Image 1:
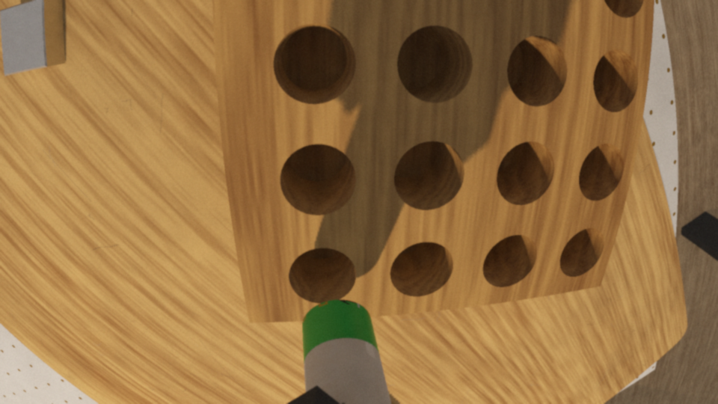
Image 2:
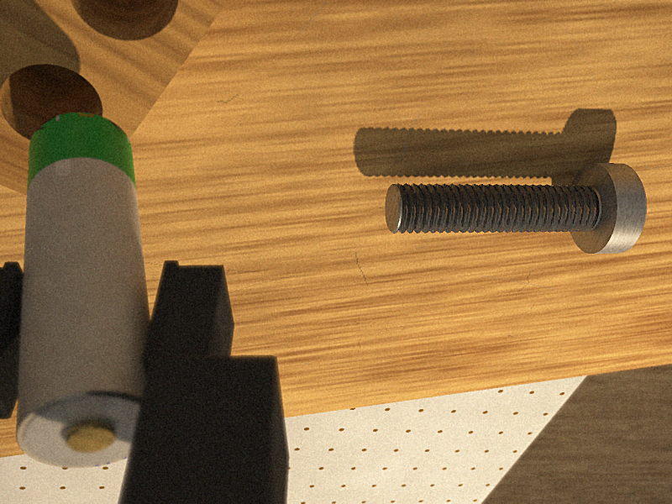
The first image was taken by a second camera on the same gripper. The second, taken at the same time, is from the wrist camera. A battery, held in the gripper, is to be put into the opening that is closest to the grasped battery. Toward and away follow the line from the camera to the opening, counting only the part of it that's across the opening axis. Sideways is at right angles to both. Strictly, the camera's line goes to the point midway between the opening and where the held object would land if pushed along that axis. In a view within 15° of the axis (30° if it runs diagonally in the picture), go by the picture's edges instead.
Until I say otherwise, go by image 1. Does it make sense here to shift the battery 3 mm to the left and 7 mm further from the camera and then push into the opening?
No. That move goes the wrong way. Tilt the battery's back end 5° nearer to the camera, pivoting on its leading end. Move the battery 3 mm to the left and 7 mm nearer to the camera. Then push it straight in.
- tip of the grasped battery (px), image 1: (336, 324)
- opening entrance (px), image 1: (322, 277)
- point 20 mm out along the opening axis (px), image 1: (325, 316)
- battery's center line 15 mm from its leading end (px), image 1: (342, 362)
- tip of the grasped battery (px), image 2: (81, 151)
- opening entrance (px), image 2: (52, 107)
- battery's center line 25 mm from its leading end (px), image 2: (84, 231)
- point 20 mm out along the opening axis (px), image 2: (42, 160)
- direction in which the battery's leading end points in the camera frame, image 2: [-0.25, -0.70, 0.66]
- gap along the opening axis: 16 mm
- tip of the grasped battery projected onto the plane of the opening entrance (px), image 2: (86, 110)
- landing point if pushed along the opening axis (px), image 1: (333, 292)
